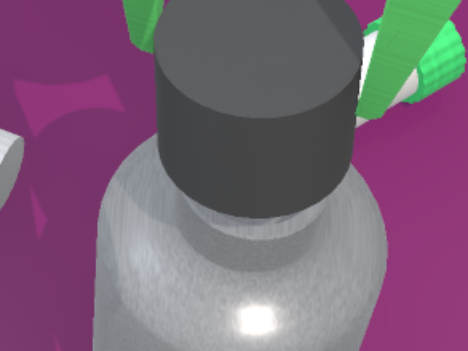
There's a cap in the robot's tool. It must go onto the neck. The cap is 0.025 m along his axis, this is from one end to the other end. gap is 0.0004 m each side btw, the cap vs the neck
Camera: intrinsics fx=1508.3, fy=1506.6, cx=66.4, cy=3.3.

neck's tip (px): (254, 169)
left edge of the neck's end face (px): (180, 154)
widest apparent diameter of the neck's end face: 151 px
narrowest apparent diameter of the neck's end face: 126 px
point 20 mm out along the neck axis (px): (267, 105)
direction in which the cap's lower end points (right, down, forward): [0.07, 0.71, 0.71]
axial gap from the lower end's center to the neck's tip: 0.010 m
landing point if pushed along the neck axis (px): (248, 172)
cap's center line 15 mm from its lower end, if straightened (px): (264, 90)
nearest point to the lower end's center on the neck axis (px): (260, 138)
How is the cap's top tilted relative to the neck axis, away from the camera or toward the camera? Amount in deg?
away, 6°
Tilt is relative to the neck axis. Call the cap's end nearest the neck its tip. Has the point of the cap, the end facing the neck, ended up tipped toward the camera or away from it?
Toward the camera
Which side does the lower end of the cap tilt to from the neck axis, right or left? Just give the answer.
right
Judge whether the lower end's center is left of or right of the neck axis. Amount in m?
left, 0.001 m
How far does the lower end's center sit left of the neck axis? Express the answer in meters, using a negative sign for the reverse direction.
0.001
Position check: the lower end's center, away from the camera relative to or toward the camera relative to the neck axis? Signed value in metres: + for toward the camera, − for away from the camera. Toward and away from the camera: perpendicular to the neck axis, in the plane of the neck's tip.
0.001
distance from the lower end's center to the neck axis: 0.001 m
